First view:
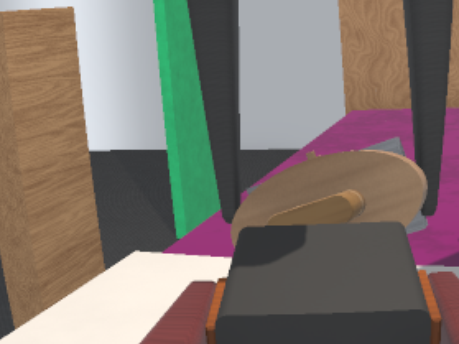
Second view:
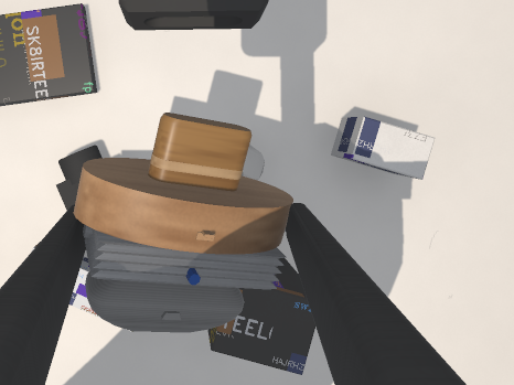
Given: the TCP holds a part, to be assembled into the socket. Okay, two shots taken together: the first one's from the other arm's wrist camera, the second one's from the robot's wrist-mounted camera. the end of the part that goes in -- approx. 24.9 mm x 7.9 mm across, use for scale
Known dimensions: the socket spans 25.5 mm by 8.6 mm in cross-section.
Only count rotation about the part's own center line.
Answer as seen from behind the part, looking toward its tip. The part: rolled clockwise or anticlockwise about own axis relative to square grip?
clockwise

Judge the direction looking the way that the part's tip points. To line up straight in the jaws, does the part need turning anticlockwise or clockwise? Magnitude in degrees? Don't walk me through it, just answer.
anticlockwise, 17 degrees

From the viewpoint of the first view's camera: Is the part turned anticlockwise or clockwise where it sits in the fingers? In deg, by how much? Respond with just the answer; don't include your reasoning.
anticlockwise, 17 degrees

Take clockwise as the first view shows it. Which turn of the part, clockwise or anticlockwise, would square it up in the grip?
clockwise
